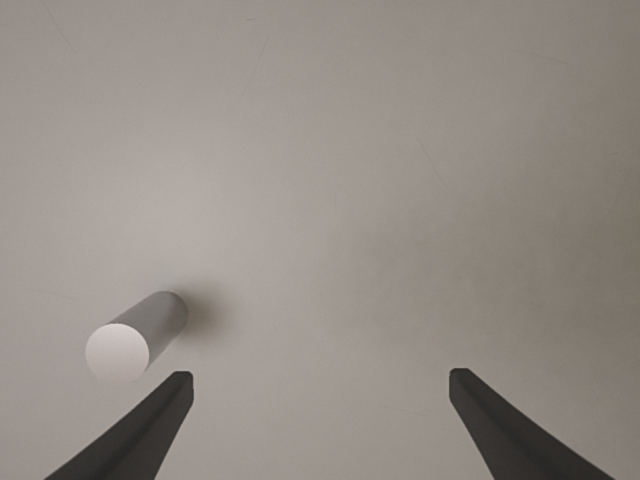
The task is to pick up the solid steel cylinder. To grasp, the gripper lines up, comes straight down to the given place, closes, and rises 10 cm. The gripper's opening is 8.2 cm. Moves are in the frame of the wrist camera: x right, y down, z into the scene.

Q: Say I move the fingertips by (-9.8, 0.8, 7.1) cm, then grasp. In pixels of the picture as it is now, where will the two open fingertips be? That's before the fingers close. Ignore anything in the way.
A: (24, 357) and (199, 355)

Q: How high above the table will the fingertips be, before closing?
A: 7.5 cm

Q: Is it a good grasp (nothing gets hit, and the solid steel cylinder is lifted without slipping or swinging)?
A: No.
